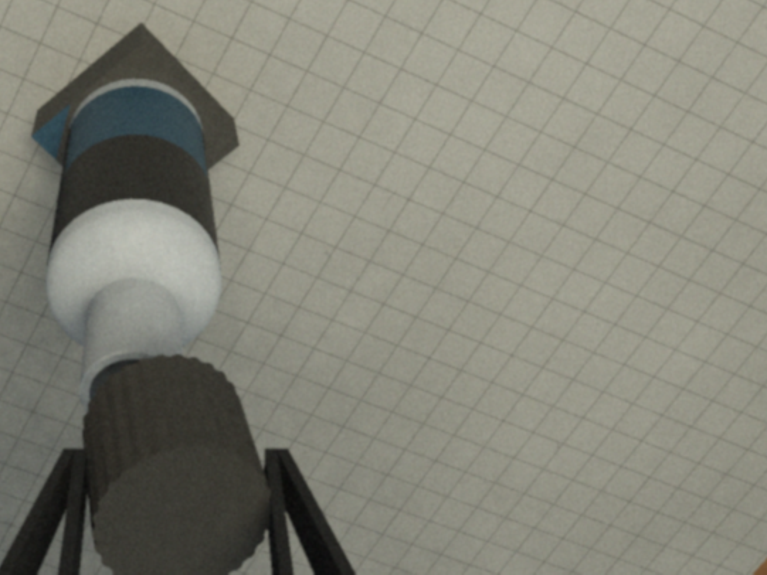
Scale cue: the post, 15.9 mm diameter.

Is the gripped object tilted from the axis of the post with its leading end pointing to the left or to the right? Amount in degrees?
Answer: left, 7 degrees
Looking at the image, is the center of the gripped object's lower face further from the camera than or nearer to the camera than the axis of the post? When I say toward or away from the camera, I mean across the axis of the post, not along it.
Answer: nearer
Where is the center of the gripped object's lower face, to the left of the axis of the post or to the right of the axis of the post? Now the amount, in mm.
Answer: right, 4.4 mm
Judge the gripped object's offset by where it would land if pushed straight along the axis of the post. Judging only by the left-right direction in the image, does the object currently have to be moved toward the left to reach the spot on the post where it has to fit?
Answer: Yes
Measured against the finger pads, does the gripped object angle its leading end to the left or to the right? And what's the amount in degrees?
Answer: left, 9 degrees
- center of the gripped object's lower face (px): (162, 422)
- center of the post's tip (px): (132, 394)
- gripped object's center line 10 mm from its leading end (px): (173, 474)
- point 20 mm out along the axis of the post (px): (130, 500)
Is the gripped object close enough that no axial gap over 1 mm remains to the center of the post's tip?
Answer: no
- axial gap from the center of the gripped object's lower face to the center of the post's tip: 8.6 mm
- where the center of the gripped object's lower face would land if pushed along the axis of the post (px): (161, 381)
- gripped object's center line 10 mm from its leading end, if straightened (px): (164, 477)
